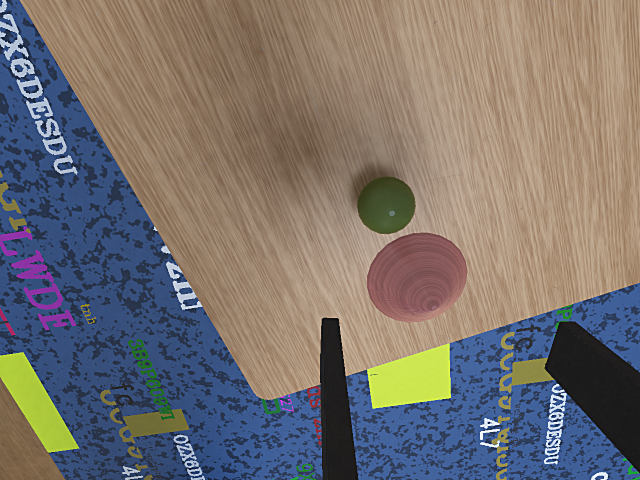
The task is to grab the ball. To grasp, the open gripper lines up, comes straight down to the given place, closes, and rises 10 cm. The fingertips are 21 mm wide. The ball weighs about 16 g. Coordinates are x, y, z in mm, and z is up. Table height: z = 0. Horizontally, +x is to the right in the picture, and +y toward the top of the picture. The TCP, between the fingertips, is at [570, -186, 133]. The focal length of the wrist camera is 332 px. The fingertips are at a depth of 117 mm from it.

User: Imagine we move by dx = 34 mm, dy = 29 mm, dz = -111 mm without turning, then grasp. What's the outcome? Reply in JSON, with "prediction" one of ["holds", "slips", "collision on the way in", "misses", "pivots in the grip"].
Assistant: {"prediction": "collision on the way in"}

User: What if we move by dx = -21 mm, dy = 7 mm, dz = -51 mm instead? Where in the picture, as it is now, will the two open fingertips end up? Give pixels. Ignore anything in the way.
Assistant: [288, 261] and [441, 264]

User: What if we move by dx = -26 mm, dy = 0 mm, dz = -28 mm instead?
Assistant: [271, 299] and [445, 302]

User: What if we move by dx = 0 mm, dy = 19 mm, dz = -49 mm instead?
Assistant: [331, 241] and [490, 244]

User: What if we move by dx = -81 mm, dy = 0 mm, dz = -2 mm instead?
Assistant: [106, 338] and [319, 341]

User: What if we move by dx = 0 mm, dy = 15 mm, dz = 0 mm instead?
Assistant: [338, 303] and [559, 307]

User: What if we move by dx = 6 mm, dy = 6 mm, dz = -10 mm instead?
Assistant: [353, 310] and [551, 313]

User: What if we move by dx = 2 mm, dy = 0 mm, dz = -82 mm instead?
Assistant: [332, 250] and [459, 253]
